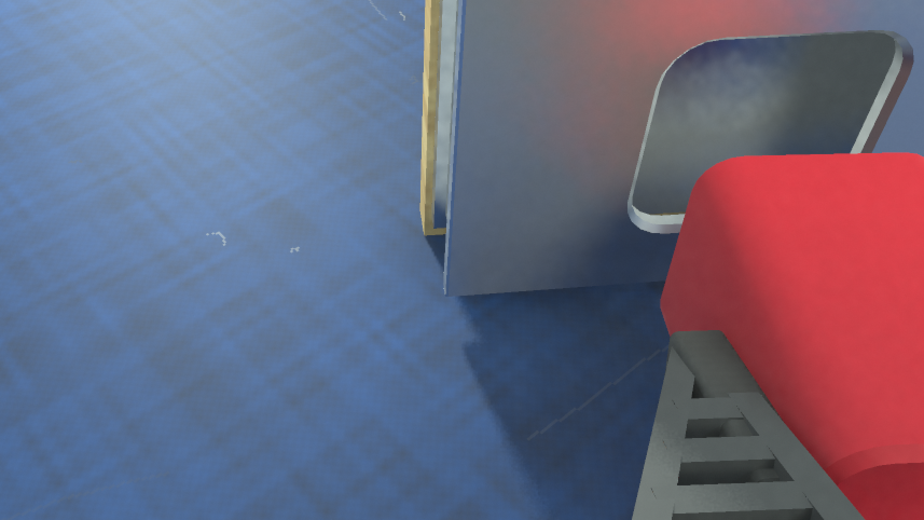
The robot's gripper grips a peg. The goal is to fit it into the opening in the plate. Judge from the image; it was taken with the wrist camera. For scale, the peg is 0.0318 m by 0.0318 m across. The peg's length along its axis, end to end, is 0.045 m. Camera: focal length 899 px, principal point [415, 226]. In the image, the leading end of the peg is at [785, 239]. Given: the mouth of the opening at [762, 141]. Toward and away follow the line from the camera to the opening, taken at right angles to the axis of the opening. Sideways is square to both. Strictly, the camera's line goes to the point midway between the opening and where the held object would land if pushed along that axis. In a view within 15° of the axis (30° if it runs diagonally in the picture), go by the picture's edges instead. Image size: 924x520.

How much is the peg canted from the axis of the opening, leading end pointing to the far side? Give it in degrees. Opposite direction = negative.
3.9
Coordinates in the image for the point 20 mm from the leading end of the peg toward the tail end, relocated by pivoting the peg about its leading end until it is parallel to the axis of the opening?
[849, 354]
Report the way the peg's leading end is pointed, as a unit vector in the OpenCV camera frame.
[-0.05, -0.68, 0.73]
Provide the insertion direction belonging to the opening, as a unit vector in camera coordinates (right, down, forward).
[-0.11, -0.70, 0.70]
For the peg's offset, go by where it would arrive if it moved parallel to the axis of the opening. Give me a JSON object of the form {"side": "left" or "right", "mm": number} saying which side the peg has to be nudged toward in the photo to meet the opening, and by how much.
{"side": "right", "mm": 3.9}
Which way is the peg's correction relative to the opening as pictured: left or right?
Right
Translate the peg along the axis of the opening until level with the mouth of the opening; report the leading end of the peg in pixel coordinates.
[749, 174]
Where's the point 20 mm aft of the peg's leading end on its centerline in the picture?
[842, 350]
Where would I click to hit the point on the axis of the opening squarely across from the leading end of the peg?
[800, 205]
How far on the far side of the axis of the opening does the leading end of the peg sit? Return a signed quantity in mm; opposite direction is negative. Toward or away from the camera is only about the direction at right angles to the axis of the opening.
5.3
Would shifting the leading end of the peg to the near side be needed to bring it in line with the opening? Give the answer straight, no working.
yes
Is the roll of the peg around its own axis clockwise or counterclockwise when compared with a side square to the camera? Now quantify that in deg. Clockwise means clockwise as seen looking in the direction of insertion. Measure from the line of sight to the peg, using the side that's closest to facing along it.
clockwise, 33.7°
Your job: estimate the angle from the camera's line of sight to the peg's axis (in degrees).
49.3°
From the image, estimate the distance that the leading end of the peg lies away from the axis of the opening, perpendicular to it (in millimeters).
6.5 mm
